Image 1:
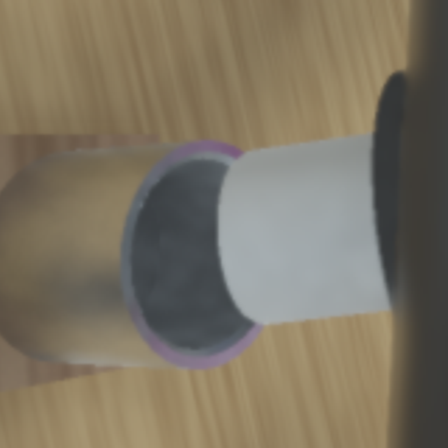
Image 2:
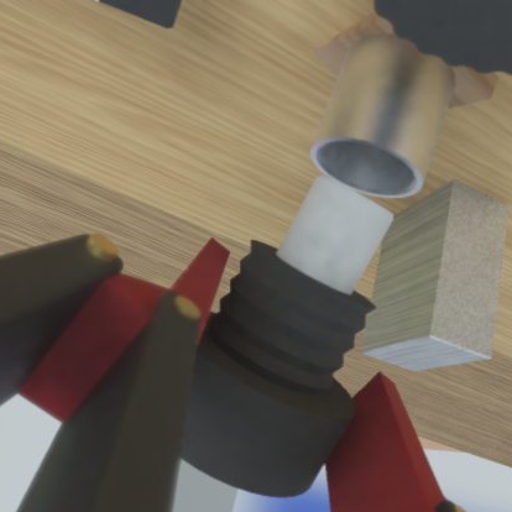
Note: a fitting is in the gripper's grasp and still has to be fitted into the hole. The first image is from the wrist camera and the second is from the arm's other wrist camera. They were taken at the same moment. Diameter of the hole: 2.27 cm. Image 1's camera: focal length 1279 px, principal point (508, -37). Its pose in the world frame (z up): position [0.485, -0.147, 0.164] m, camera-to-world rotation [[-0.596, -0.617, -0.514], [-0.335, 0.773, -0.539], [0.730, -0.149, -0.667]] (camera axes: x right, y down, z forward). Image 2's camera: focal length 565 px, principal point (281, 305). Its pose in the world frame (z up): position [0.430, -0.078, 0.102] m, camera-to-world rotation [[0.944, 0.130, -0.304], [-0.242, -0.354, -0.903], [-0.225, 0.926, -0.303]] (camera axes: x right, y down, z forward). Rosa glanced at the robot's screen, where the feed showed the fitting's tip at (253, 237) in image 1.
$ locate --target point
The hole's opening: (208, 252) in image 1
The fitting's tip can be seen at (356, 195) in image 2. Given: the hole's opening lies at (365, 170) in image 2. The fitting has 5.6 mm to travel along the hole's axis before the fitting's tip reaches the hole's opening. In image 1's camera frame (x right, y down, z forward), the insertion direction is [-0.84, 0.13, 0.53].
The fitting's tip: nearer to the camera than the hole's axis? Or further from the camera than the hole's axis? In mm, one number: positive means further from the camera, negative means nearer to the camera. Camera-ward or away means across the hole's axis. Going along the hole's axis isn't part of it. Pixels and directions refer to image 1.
2

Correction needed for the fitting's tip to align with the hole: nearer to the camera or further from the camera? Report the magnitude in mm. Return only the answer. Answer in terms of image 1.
nearer, 2 mm

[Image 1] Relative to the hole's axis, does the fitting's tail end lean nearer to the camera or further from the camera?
further

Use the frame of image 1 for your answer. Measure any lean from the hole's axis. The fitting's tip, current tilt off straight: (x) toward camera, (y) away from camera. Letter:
x

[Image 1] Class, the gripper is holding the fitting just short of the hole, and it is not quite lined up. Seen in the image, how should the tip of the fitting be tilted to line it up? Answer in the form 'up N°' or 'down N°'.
up 6°

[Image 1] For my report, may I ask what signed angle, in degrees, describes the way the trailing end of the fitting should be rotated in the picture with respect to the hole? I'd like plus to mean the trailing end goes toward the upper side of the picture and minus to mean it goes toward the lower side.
-6°
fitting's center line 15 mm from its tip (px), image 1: (371, 221)
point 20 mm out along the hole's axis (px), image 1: (334, 250)
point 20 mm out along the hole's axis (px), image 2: (337, 248)
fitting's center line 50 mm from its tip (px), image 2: (258, 374)
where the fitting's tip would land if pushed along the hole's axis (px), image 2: (363, 174)
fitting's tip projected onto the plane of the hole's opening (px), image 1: (220, 237)

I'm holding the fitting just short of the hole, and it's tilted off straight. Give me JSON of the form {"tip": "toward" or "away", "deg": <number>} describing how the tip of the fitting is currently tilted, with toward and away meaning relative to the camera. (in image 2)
{"tip": "toward", "deg": 19}

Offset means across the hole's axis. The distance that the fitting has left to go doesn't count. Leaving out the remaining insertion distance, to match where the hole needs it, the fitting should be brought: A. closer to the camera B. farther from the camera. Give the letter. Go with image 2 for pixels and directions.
A

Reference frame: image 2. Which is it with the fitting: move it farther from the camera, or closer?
Move it closer to the camera, 3 mm.
